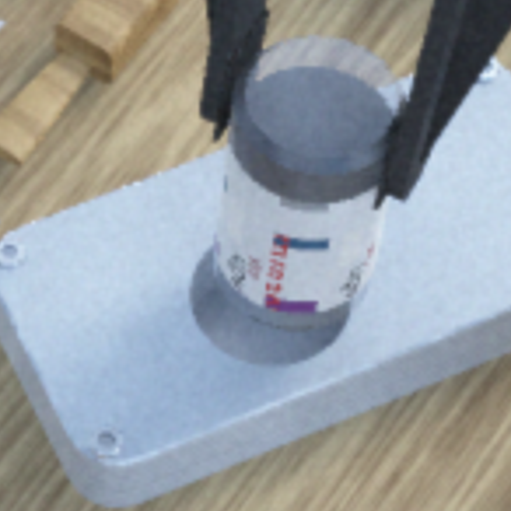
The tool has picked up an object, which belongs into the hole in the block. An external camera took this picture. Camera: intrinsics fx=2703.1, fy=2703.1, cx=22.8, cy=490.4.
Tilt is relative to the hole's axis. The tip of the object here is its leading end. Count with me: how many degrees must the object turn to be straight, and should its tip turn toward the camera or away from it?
3.7 degrees, away from the camera.
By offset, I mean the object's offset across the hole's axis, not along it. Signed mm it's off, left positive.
-3 mm
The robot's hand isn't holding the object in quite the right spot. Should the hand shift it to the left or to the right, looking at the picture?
It should shift it to the left.
